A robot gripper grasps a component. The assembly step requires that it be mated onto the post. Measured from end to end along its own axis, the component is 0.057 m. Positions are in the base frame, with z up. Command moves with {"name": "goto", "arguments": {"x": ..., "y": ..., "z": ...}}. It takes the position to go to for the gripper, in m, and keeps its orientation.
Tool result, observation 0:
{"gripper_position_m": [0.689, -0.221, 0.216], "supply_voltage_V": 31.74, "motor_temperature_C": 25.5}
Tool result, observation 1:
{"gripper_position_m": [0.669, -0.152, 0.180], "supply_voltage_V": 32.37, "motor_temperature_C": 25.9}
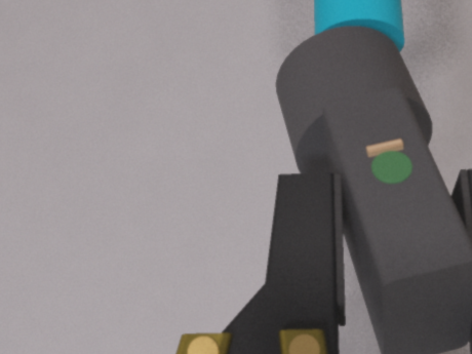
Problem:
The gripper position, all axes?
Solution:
[0.669, -0.152, 0.180]

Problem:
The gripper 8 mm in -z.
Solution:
{"name": "goto", "arguments": {"x": 0.669, "y": -0.152, "z": 0.172}}

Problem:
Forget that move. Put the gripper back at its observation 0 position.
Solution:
{"name": "goto", "arguments": {"x": 0.689, "y": -0.221, "z": 0.216}}

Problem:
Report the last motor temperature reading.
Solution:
25.9 C
